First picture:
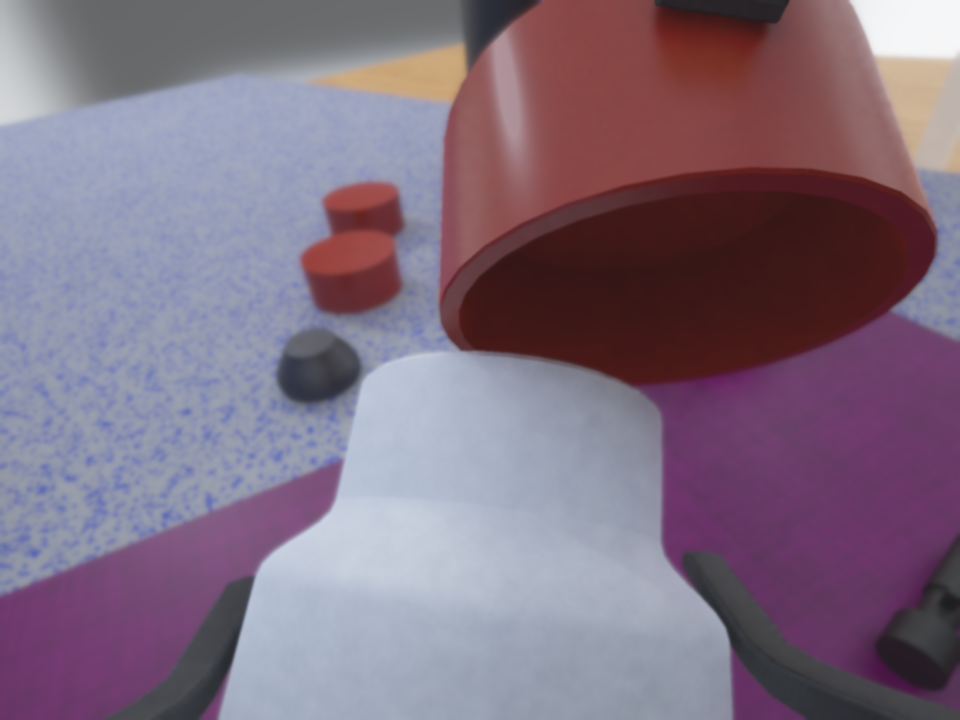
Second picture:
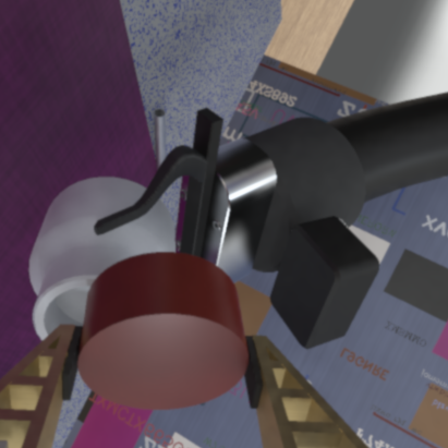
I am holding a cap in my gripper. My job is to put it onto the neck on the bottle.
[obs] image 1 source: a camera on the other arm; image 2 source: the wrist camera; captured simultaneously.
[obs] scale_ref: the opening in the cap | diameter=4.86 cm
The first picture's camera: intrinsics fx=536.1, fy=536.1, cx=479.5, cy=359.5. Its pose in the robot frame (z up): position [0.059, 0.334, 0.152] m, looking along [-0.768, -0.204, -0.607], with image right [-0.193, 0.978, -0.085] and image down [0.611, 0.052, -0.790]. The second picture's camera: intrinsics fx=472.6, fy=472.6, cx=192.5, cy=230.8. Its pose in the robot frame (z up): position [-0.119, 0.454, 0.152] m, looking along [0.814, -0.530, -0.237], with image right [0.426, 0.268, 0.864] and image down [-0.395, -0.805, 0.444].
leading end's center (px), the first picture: (658, 320)
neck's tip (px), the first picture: (508, 408)
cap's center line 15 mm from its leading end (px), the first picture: (645, 216)
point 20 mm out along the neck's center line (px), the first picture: (520, 299)
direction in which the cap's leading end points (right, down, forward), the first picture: [0.00, 0.93, -0.36]
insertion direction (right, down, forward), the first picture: [-0.13, 0.92, -0.37]
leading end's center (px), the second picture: (163, 305)
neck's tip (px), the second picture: (95, 324)
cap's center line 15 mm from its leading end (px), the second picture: (163, 340)
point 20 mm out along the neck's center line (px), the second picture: (88, 366)
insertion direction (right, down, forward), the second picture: [-0.05, -0.56, 0.83]
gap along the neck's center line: 5.7 mm
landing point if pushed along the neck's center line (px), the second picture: (163, 294)
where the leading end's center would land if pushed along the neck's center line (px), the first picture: (658, 364)
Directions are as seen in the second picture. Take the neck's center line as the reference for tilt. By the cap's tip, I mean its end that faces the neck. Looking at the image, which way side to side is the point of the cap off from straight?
Left
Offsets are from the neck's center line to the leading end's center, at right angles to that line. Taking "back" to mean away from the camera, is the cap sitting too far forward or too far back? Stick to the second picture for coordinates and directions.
too far forward
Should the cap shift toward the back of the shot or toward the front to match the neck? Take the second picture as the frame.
Toward the back
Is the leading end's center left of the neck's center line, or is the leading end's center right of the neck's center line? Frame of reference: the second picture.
right
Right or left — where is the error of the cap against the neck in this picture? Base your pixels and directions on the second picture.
Right
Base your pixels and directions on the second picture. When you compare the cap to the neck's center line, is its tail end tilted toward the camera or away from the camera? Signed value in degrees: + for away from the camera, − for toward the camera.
7.3
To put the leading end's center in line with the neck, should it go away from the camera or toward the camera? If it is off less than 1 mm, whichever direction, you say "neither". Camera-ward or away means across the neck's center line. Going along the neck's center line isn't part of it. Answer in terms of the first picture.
away
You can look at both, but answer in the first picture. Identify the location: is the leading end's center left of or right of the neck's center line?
right
